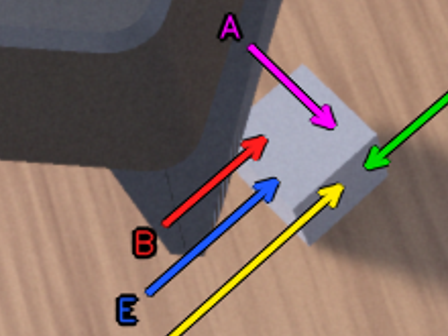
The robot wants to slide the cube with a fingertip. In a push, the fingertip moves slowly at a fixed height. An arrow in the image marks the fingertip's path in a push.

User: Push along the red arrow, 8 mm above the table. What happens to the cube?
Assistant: It slides, and turns clockwise by about 50° (seen from above).
